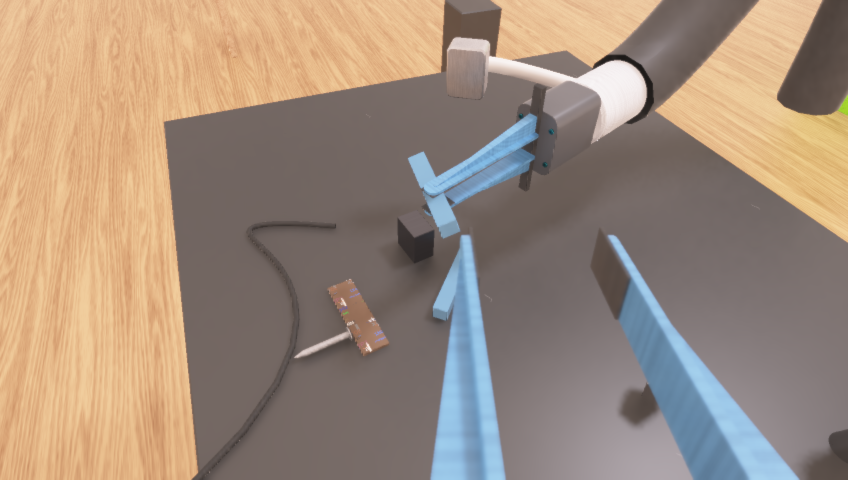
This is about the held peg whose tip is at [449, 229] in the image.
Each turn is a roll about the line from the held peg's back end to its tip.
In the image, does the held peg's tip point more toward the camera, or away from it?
toward
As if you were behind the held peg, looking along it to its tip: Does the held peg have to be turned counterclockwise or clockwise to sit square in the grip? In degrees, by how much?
16° counterclockwise
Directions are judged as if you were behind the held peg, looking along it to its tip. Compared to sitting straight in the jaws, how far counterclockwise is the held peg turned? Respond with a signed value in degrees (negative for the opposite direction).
-16
